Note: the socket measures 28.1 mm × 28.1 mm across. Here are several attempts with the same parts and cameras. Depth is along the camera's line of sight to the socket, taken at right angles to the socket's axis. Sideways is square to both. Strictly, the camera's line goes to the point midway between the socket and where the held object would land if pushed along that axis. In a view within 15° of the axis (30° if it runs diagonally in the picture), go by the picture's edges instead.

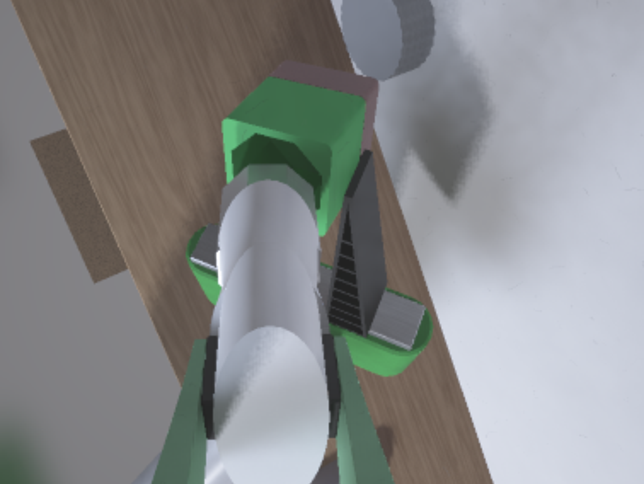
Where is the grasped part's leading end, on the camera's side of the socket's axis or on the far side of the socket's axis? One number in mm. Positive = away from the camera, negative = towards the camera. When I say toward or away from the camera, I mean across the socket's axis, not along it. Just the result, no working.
2
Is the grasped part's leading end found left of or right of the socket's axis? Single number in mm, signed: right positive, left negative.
2
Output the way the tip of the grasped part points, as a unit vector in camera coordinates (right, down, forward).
[0.00, -0.64, 0.77]

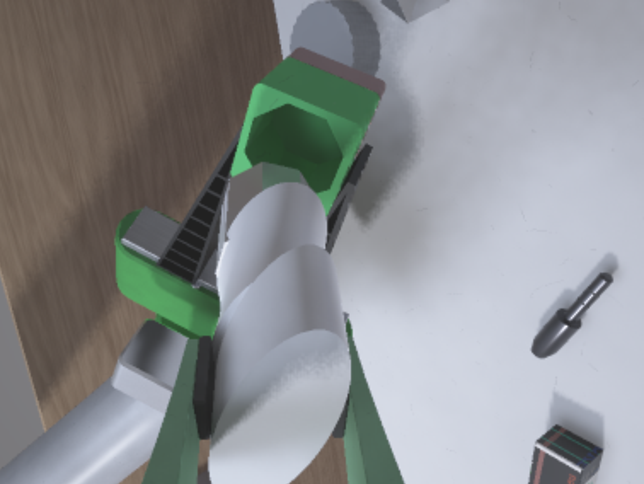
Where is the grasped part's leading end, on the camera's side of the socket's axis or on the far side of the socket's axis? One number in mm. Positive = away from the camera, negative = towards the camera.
9
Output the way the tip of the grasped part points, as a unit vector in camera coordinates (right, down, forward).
[0.00, -0.64, 0.77]

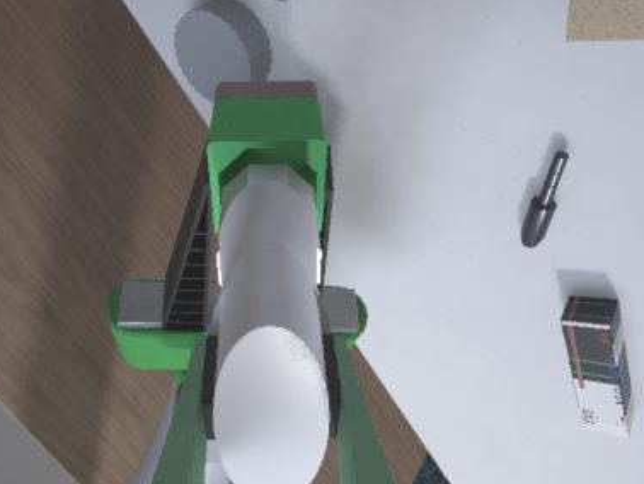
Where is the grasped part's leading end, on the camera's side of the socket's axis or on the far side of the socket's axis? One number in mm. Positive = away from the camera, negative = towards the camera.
0
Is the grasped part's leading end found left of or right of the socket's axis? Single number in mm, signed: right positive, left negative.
0
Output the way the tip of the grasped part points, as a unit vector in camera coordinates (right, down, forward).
[0.00, -0.64, 0.77]

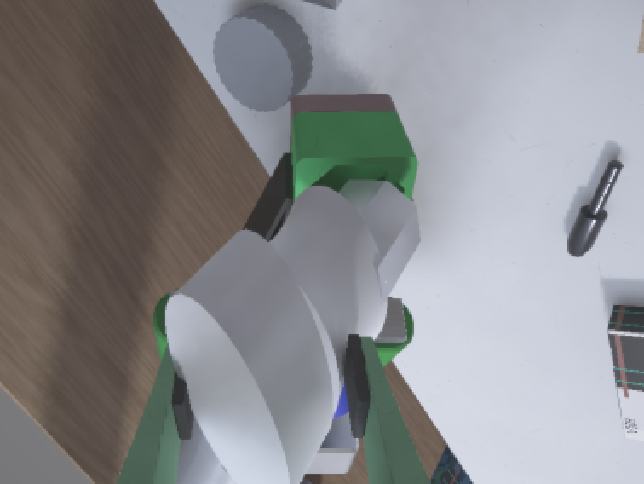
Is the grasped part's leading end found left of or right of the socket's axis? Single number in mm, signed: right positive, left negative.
5
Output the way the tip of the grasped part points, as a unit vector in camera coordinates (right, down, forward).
[0.51, -0.54, 0.67]

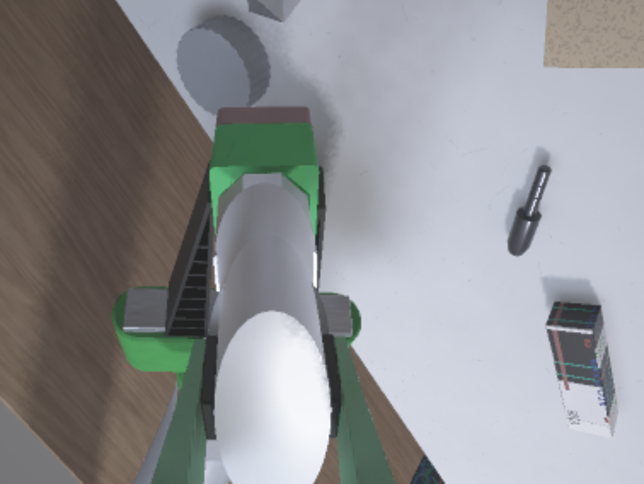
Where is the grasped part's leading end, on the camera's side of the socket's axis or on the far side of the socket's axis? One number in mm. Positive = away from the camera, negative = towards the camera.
-9
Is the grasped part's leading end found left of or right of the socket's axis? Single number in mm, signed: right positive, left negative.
-1
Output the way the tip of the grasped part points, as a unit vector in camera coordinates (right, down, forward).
[-0.03, -0.59, 0.80]

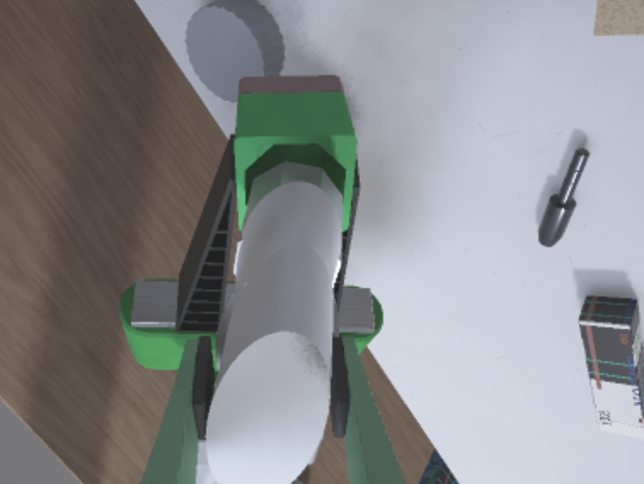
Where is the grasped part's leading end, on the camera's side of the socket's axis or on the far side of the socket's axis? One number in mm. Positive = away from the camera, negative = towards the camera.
2
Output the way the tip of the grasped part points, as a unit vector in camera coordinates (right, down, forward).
[0.12, -0.65, 0.75]

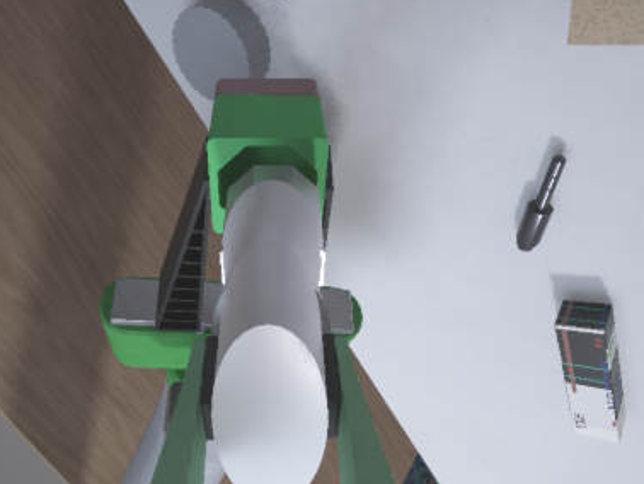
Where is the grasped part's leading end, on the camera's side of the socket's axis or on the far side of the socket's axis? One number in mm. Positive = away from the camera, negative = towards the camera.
2
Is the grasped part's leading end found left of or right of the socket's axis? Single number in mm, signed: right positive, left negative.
2
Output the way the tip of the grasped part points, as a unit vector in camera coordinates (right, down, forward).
[0.02, -0.64, 0.77]
